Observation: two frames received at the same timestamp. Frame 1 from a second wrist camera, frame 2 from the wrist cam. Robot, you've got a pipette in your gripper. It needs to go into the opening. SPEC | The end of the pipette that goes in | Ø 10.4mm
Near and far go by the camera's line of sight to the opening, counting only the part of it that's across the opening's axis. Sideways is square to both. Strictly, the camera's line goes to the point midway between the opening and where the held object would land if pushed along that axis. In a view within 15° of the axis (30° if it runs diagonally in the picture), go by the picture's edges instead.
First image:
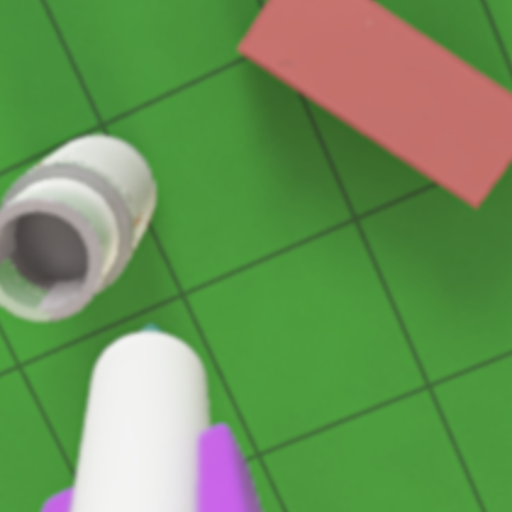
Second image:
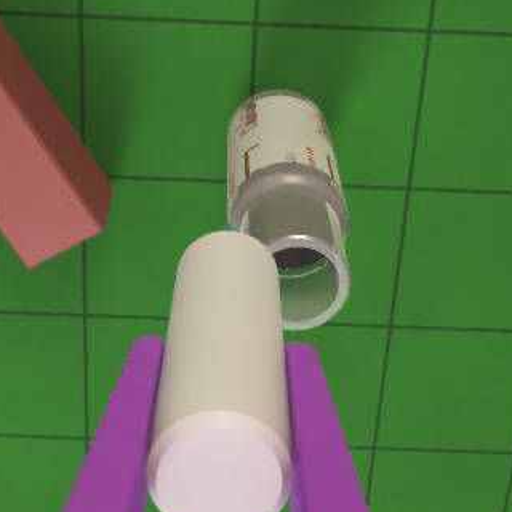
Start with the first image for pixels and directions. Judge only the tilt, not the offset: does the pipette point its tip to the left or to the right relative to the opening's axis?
Left
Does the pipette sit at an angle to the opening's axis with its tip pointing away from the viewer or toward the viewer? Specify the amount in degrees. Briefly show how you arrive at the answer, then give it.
Tip at (151, 332)
30 mm back along its center line: (147, 434)
If it were straight, that would be at (126, 409)
The difference has a component of 11.8 px away from the viewer
At about 9.16 px/mm, that's 11.8 / 9.16 = 1.3 mm
Its back end leans asin(1.3 / 30) = 2° that way, so its tip points toward the viewer
Answer: Toward, 2 degrees
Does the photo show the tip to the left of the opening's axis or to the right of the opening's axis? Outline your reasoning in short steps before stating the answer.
Tip at (151, 332), opening at (39, 260)
Gap along the axis ≈ 8.1 mm
Pushed straight in, it lands at (156, 316)
Its miss has a component of 129.3 px to the right
Scale that way ≈ 7.46 px/mm
Offset = 129.3 / 7.46 = 17.3 mm
Answer: Right
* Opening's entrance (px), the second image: (296, 284)
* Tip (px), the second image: (229, 229)
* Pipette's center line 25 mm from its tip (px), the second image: (226, 303)
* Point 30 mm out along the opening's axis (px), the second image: (311, 401)
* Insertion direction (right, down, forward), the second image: [0.00, -0.43, 0.90]
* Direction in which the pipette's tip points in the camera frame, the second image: [0.02, -0.32, 0.95]
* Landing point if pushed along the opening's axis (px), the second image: (228, 205)
